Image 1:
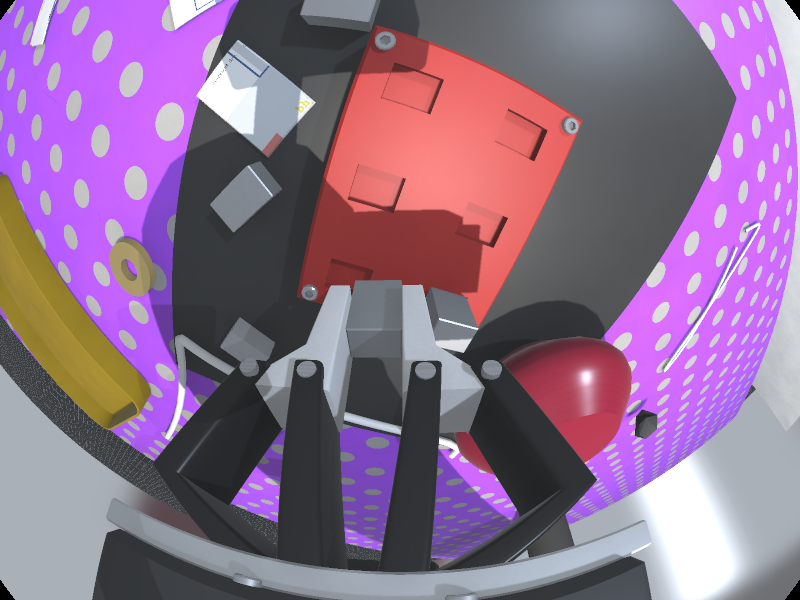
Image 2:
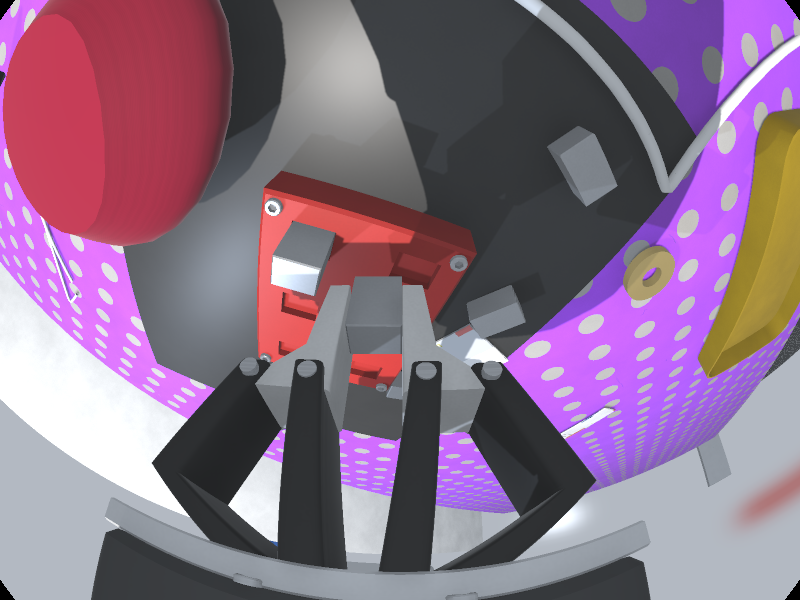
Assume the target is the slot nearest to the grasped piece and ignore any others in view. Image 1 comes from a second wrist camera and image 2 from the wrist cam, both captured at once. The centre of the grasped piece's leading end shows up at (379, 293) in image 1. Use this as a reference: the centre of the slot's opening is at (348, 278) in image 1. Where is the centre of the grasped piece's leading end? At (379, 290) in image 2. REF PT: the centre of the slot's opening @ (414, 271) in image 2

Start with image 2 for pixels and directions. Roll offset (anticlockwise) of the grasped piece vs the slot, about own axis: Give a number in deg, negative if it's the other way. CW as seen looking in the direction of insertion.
20

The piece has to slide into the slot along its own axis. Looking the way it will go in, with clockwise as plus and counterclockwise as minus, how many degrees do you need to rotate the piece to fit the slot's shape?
+20°

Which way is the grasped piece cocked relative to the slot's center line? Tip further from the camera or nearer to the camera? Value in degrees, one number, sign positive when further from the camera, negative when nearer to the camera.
6

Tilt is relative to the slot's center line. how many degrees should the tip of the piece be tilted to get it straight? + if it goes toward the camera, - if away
+6°

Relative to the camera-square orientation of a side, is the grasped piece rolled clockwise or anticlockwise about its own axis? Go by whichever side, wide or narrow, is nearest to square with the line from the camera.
anticlockwise
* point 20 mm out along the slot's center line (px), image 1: (341, 306)
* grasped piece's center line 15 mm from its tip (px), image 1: (376, 321)
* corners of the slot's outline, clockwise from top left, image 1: (331, 258), (373, 270), (364, 297), (324, 286)
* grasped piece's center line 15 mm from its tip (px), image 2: (376, 317)
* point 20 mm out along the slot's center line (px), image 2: (414, 308)
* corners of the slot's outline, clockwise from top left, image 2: (399, 251), (441, 265), (427, 289), (387, 277)
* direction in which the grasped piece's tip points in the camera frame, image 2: [0.00, -0.62, 0.79]
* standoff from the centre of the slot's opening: 11.8 mm
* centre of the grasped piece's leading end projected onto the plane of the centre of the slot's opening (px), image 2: (381, 270)
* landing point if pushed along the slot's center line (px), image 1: (380, 278)

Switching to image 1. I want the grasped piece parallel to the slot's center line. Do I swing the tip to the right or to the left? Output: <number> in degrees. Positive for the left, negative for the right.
1

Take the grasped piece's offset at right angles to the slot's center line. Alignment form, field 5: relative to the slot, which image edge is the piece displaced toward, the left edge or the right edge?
Right edge
